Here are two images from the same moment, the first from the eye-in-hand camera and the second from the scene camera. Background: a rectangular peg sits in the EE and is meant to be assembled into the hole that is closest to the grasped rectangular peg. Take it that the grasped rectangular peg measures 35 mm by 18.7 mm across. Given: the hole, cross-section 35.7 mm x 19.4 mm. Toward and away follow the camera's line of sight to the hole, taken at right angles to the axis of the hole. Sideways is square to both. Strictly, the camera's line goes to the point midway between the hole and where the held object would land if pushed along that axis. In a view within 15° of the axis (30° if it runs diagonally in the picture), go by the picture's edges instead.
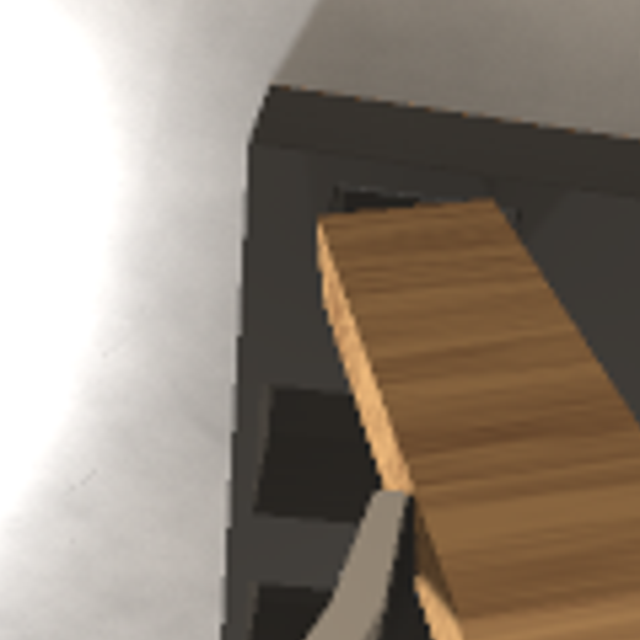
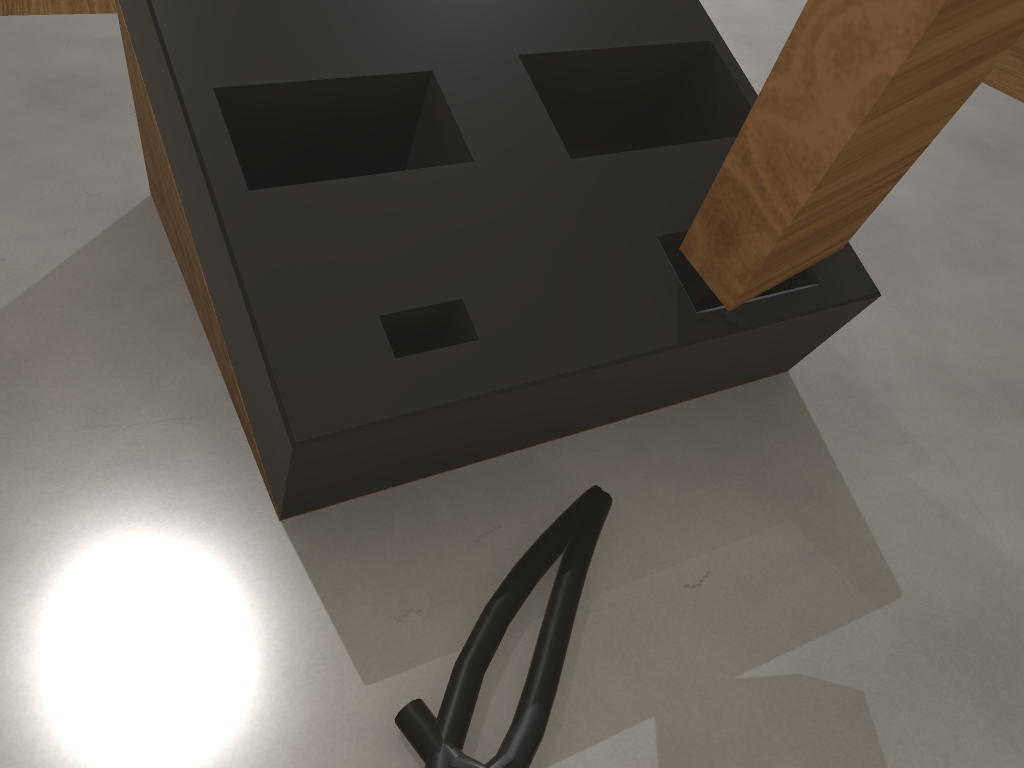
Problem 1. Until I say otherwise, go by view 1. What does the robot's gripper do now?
Tilt the rectangular peg's rear end 11° to the left and 2° toward the viewer, pivoting on its tip. Turn it 10° clockwise, as seen from its rear end. Shift the rectangular peg 2.8 mm to the right and 0.8 mm away from the viewer. Then push it straight in.
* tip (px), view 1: (408, 251)
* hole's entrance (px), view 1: (422, 247)
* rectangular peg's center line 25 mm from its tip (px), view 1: (433, 304)
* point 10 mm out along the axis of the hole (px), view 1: (422, 265)
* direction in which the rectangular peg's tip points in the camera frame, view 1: [-0.27, -0.55, 0.79]
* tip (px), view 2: (762, 248)
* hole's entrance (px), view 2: (740, 260)
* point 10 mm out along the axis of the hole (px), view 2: (763, 235)
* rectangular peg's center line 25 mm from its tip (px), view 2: (807, 181)
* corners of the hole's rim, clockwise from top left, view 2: (661, 239), (777, 216), (815, 281), (698, 309)
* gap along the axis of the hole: 5.0 mm
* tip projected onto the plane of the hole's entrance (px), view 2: (750, 260)
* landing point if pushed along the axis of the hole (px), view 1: (408, 243)
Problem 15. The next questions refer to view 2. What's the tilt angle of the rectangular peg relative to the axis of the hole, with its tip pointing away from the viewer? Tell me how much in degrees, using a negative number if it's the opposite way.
10
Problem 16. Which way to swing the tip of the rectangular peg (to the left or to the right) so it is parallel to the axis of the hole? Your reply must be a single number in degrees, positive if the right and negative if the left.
-6
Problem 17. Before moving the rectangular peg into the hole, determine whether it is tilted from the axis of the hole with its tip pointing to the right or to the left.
right
